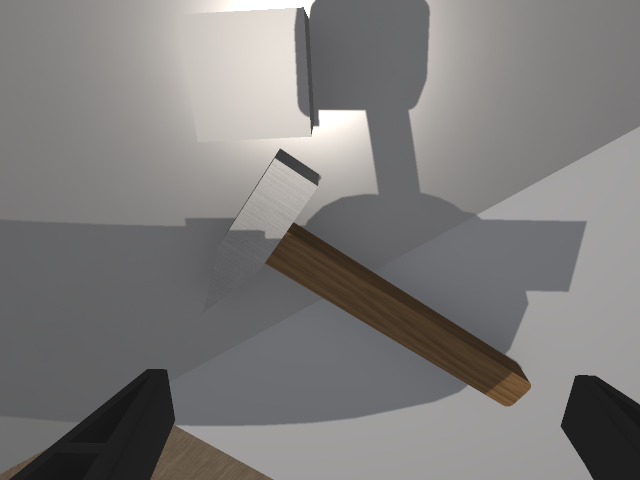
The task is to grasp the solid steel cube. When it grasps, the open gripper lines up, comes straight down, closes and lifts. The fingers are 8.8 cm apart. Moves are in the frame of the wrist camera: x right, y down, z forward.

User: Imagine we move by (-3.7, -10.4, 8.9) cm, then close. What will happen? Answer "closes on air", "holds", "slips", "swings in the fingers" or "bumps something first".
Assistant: holds

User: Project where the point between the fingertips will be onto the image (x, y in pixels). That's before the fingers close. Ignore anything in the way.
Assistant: (258, 79)

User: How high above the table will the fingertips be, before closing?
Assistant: 1.1 cm

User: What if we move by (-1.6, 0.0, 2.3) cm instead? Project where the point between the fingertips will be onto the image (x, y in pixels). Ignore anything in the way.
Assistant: (300, 367)

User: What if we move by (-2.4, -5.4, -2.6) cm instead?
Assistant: (237, 124)
